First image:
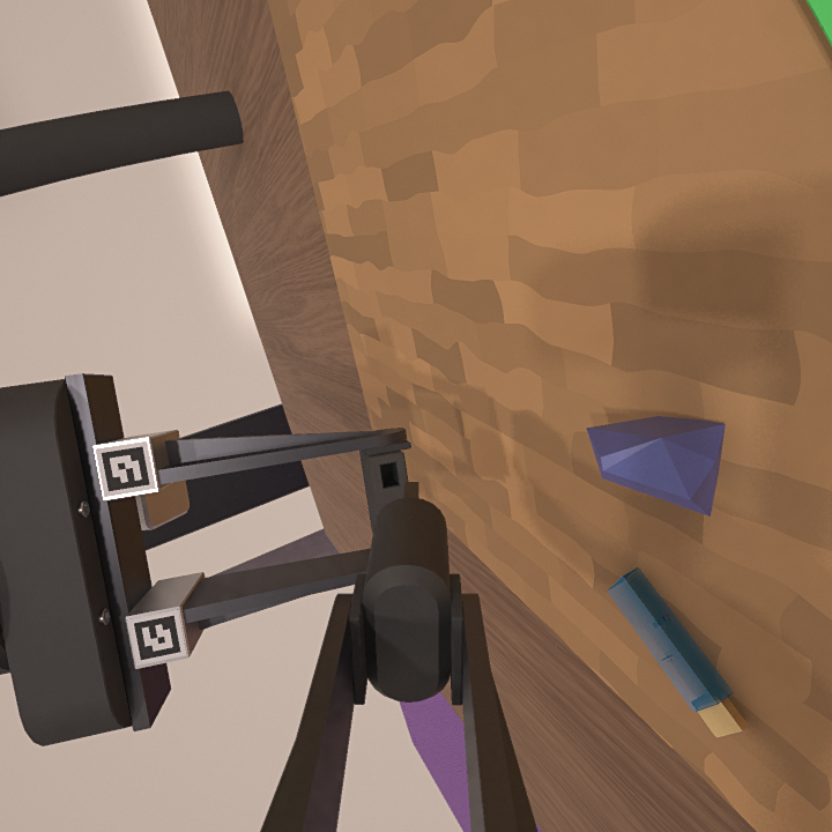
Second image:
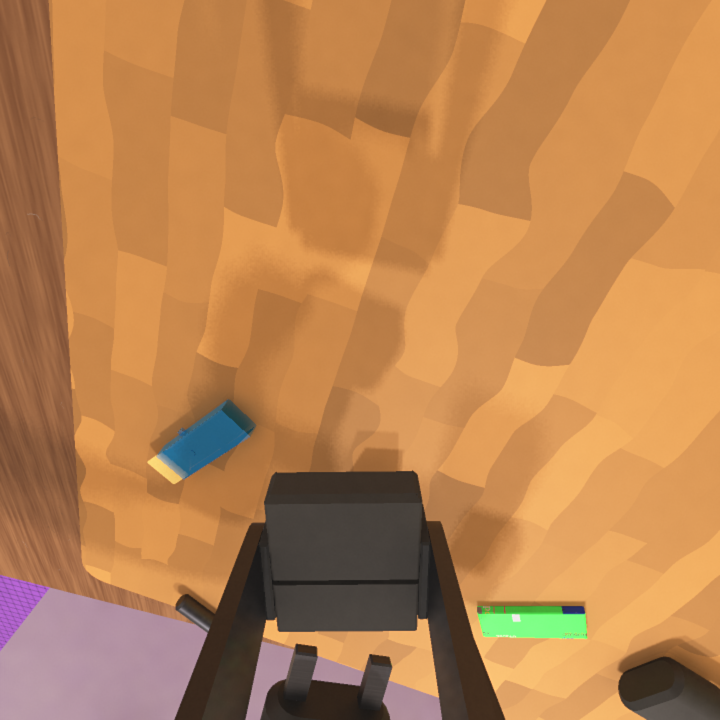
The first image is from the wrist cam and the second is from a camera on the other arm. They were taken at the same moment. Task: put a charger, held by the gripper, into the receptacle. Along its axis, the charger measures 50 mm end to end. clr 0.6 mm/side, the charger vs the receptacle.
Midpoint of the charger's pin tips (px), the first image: [412, 523]
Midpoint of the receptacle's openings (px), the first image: [395, 507]
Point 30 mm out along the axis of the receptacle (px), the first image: [411, 530]
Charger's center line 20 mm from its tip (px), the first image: [411, 563]
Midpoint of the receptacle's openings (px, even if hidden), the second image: [347, 613]
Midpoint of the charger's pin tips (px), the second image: [344, 654]
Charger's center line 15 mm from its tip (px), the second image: [331, 700]
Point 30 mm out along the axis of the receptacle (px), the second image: [350, 689]
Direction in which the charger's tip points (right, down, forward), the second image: [0.26, -0.96, -0.12]
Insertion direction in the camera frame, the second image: [-0.01, -0.93, -0.37]
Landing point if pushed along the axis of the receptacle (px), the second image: [342, 606]
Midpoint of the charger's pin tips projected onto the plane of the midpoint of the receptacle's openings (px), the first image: [402, 510]

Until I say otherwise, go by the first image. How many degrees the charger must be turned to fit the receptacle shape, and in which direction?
6° counterclockwise

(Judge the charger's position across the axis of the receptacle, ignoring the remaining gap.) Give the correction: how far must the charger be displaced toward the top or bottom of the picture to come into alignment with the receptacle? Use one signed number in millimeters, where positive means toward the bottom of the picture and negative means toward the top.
-1 mm

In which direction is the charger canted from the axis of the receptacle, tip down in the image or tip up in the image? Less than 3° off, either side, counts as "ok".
Up

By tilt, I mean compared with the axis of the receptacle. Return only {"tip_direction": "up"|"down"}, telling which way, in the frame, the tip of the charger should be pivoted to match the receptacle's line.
{"tip_direction": "down"}

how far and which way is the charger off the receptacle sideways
2 mm right

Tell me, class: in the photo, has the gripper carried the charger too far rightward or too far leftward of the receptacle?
It has carried it too far rightward.

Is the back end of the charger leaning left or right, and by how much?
Left, 12°
